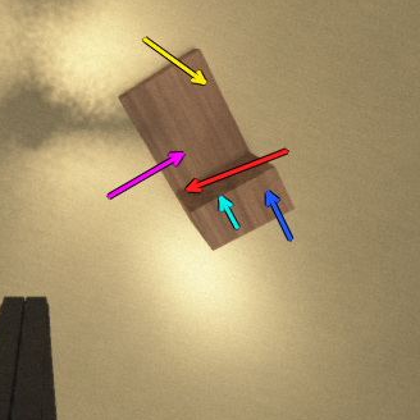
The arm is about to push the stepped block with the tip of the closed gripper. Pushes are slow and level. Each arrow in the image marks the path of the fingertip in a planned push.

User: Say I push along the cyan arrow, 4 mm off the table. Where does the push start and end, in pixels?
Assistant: From (236, 227) to (221, 198)

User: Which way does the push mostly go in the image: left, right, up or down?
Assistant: up

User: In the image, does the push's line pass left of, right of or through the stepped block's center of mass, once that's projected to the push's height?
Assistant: Through it

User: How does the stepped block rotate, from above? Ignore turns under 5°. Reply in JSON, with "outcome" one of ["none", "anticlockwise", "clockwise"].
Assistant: {"outcome": "none"}
